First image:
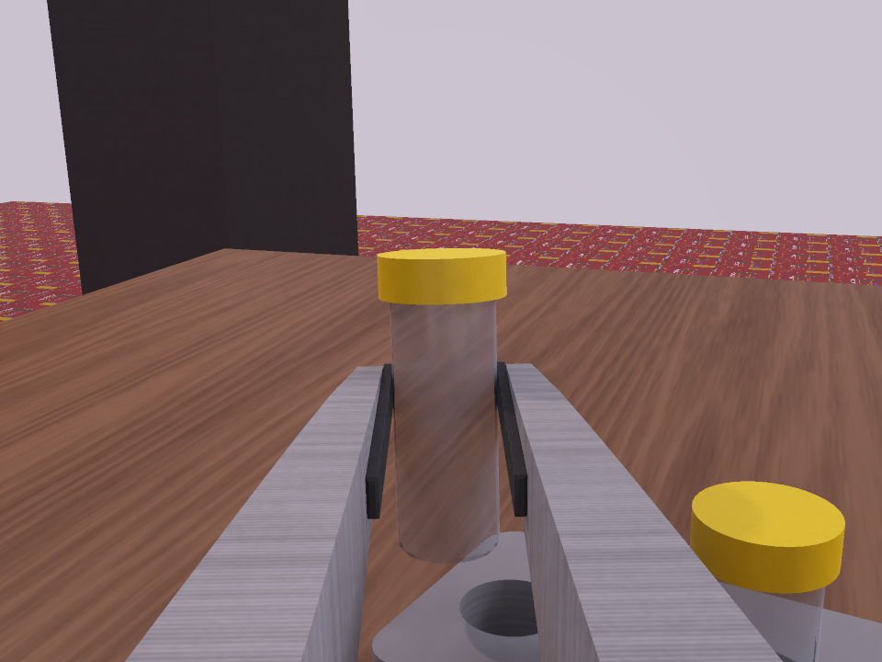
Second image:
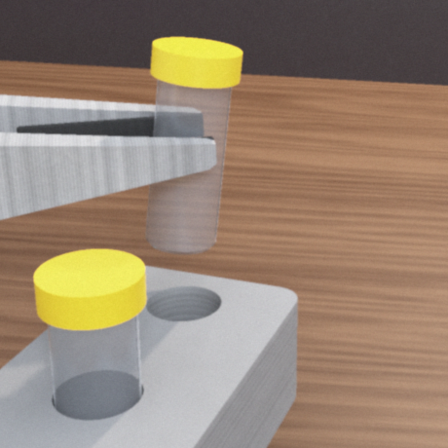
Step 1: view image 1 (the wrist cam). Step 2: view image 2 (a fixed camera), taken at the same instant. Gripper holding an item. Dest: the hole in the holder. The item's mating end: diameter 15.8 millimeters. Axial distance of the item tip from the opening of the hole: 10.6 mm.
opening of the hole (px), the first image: [511, 606]
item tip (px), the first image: [448, 545]
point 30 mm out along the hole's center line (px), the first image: [512, 428]
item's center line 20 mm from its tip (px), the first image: [445, 419]
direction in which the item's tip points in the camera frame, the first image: [0.03, 0.99, 0.16]
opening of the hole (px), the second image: [184, 303]
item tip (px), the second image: [180, 241]
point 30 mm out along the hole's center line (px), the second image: [180, 177]
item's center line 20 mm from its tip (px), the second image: [188, 158]
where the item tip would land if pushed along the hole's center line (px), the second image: [181, 283]
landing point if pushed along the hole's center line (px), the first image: [449, 605]
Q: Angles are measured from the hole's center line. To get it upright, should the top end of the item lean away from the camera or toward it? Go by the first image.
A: toward
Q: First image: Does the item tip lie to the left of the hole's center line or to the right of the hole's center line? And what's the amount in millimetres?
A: left, 9.7 mm
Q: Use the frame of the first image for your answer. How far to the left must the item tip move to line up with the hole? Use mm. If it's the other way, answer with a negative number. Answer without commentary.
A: -9.7
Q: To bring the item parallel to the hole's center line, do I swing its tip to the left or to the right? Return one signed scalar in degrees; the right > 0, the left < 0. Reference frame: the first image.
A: -1
